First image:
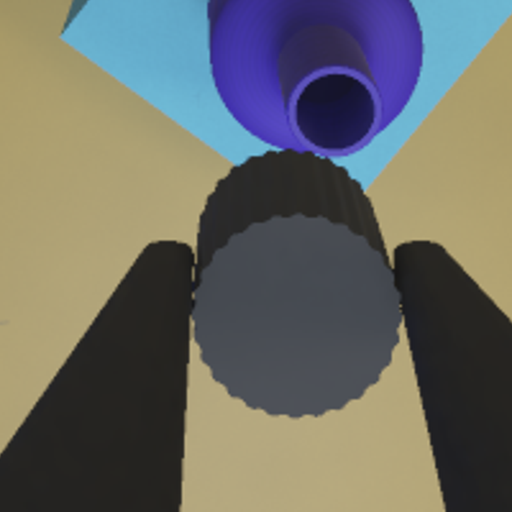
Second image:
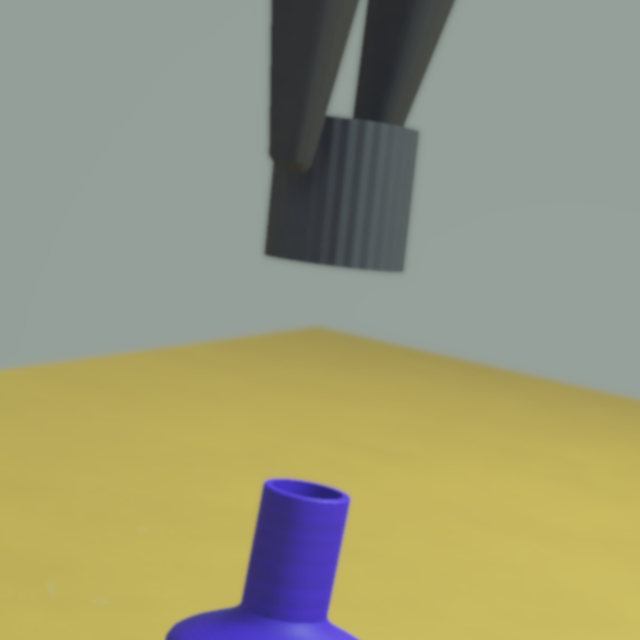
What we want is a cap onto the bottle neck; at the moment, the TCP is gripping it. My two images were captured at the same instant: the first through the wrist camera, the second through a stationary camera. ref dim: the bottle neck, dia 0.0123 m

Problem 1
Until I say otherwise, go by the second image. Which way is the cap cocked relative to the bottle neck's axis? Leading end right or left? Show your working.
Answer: Leading end at (334, 263)
10 mm back along its center line: (342, 186)
If it were straight, that would be at (348, 187)
The difference has a component of 6.6 px left
At about 7.8 px/mm, that's 6.6 / 7.8 = 0.8 mm
Its tail end leans asin(0.8 / 10) = 5° that way, so its leading end points right
Final answer: right
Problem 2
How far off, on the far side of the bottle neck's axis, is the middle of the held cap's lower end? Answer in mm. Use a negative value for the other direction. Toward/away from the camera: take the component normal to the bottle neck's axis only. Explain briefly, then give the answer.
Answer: The second image: leading end at (334, 263), bottle neck at (307, 489)
The first image: leading end at (287, 237), bottle neck at (335, 111)
Let g be the gap along the axis, d the offset away from the second image's camera, and s the offset to the right in the second image
s ≈ -2.2 mm
In the second image it looks 29.8 mm out along the axis: 0.98 g + 0.2 d = 29.8
In the first image it looks -8.3 mm across the axis (right is positive): 0.99 d + 0.11 s = -8.3
Solving: g = 32.1 mm, d = -8.1 mm
Final answer: -8.1
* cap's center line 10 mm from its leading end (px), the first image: (292, 277)
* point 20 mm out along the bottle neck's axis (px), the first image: (355, 176)
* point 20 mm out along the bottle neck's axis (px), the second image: (334, 350)
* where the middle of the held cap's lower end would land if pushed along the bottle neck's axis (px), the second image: (289, 498)
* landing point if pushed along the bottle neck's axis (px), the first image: (269, 121)
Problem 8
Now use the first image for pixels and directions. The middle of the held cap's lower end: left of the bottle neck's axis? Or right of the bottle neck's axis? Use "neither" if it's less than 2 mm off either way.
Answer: left
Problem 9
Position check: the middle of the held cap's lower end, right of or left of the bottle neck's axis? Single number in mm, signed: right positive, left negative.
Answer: -8.4
